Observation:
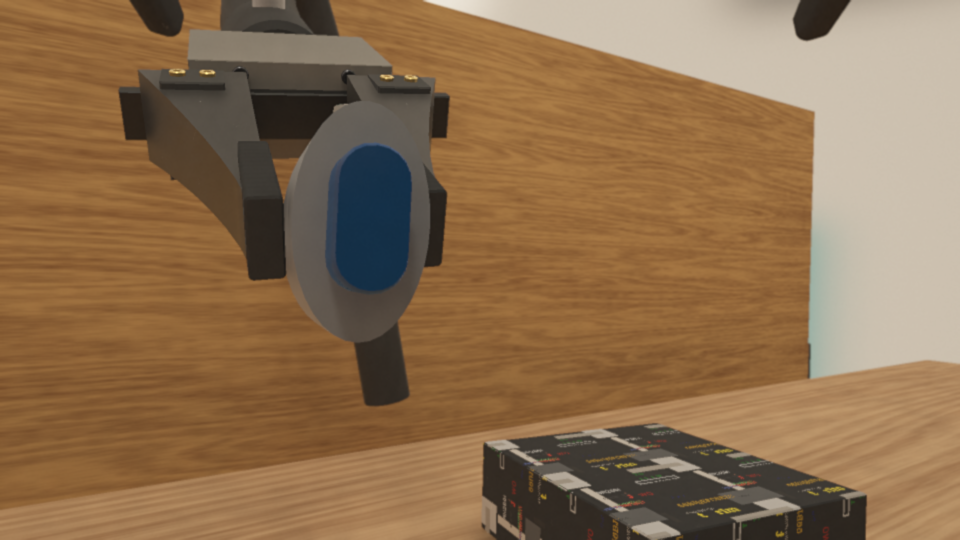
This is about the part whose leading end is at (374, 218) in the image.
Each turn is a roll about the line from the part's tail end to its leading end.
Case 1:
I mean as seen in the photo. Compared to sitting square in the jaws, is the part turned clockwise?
yes
